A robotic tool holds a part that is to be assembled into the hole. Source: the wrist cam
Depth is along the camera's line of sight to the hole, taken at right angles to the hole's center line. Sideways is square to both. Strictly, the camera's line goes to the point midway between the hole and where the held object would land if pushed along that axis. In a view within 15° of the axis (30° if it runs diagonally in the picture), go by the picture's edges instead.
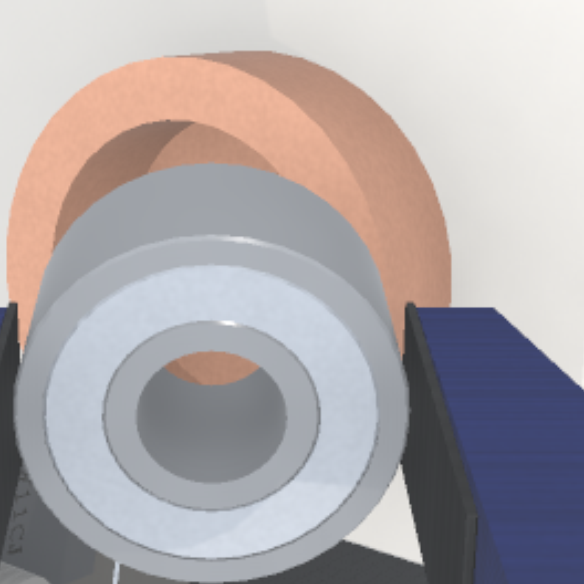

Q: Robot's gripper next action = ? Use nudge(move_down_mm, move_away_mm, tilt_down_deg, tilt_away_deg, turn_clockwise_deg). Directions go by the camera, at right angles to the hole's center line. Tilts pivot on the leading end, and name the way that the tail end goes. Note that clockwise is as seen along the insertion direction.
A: nudge(-5.1, 8.5, -26, 24, 0)
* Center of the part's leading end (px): (211, 326)
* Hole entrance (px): (180, 282)
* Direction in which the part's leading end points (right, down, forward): [0.00, -0.28, 0.96]
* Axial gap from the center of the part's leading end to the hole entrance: 9.7 mm
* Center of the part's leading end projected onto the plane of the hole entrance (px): (261, 306)
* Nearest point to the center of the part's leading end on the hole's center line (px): (127, 300)
